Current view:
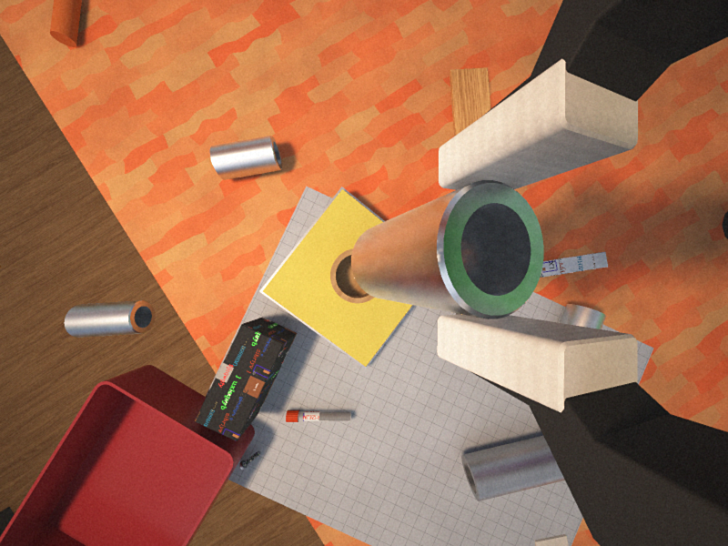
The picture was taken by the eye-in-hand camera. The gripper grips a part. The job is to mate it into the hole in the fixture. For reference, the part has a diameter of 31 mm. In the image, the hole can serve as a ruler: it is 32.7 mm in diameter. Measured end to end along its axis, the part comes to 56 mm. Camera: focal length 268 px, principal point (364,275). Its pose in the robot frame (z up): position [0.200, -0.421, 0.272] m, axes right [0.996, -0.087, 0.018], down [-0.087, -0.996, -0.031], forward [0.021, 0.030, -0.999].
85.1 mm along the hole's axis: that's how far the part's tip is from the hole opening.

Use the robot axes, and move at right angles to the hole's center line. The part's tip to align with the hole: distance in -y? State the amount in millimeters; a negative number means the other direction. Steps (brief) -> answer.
Move right ≈ -5.2 mm, along [0.99, -0.08, -0.08]
Move down in the image ≈ 8.9 mm, along [-0.09, -0.99, -0.06]
y: -5.2 × -0.08 + 8.9 × -0.99 = -8.4 mm
Final answer: 8.4
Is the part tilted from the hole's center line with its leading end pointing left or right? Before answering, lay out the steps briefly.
Leading end at (386,261)
50 mm back along its center line: (476,251)
If it were straight, that would be at (426,258)
The difference has a component of 53.4 px right
At about 4.07 px/mm, that's 53.4 / 4.07 = 13.1 mm
Its rear end leans asin(13.1 / 50) = 15° that way, so its leading end points left
Final answer: left
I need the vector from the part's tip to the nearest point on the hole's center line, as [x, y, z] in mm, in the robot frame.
[-6.0, -8.4, -0.1]
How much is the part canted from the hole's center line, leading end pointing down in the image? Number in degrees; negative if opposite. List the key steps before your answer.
Leading end at (386,261)
50 mm back along its center line: (476,251)
If it were straight, that would be at (426,258)
The difference has a component of 7.3 px up in the image
At about 4.24 px/mm, that's 7.3 / 4.24 = 1.7 mm
Its rear end leans asin(1.7 / 50) = 2° that way, so its leading end points down in the image
Final answer: 2
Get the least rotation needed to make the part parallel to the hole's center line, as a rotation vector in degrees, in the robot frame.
[1, -15, -1]
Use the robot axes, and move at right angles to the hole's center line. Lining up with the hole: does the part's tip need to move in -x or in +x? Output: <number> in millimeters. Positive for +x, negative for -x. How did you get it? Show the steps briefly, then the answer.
Move right ≈ -5.2 mm, along [0.99, -0.08, -0.08]
Move down in the image ≈ 8.9 mm, along [-0.09, -0.99, -0.06]
x: -5.2 × 0.99 + 8.9 × -0.09 = -5.9 mm
Final answer: -5.9
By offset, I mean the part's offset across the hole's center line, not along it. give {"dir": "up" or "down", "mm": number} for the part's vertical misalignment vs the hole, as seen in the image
{"dir": "up", "mm": 8.9}
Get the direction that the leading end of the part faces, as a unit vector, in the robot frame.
[-0.34, 0.06, -0.94]
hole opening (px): (358,275)
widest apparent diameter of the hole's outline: 45 px
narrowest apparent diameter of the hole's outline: 44 px
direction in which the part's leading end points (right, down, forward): [-0.36, 0.00, 0.93]
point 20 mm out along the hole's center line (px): (360,276)
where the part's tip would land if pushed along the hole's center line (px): (365,263)
